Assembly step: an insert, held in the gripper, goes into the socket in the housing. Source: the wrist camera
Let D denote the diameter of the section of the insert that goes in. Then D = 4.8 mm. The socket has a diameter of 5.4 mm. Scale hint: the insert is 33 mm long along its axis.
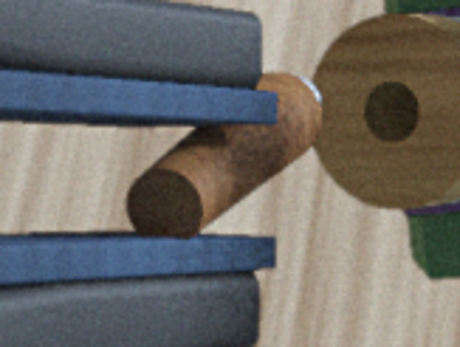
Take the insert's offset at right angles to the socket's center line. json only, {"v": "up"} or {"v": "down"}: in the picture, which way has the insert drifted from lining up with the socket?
{"v": "up"}
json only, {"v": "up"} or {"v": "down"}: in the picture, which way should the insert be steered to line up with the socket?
{"v": "down"}
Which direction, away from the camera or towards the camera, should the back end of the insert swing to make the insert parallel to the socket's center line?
Away
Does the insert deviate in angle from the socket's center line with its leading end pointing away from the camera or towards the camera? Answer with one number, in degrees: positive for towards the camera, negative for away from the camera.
-18.1
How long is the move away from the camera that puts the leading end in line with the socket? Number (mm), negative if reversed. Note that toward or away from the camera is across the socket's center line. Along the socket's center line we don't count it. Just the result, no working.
0
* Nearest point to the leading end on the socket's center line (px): (297, 117)
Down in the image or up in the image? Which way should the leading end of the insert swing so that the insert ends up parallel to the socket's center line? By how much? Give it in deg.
10.1° down
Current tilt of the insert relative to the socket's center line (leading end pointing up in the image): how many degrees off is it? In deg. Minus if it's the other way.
10.1
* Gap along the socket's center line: 16 mm
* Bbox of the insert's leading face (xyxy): [263, 74, 321, 133]
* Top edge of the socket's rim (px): (390, 81)
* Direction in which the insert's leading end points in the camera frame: [0.31, -0.21, 0.93]
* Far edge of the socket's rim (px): (364, 113)
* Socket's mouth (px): (391, 111)
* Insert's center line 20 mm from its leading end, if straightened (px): (138, 110)
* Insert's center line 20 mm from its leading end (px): (225, 158)
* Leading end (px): (292, 104)
